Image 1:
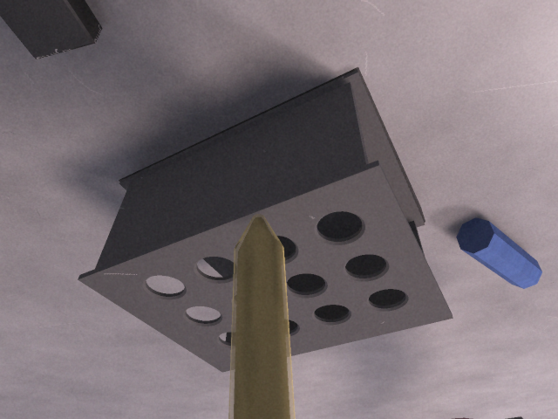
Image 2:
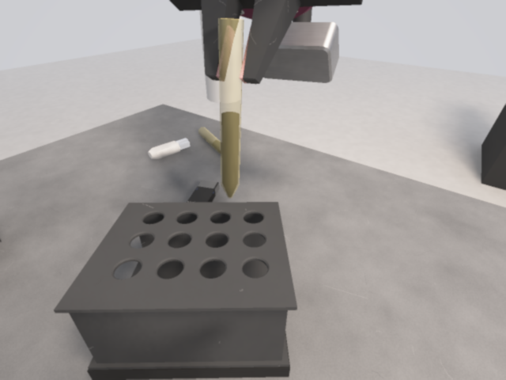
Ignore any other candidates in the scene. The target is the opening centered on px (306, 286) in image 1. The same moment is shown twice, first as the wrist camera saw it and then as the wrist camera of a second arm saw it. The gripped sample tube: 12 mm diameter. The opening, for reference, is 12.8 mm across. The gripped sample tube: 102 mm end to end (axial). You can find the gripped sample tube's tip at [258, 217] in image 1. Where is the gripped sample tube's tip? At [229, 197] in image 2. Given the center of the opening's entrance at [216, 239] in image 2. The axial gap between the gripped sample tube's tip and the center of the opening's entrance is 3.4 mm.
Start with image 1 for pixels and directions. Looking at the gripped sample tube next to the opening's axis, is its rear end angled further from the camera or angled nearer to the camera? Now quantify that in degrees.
Further, 1°
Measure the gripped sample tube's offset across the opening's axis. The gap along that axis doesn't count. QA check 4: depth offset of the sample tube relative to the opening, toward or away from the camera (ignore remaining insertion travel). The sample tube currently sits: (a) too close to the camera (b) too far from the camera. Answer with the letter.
a
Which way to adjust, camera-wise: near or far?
Far.
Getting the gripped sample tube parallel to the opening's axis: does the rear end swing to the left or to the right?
Left
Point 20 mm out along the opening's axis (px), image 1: [307, 343]
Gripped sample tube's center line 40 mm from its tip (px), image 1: [261, 371]
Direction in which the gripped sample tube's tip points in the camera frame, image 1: [-0.07, -0.73, 0.68]
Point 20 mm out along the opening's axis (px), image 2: [214, 209]
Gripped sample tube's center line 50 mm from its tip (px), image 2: [230, 126]
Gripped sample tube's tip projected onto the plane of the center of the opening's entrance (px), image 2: [230, 201]
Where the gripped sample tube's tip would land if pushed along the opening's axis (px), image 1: [259, 208]
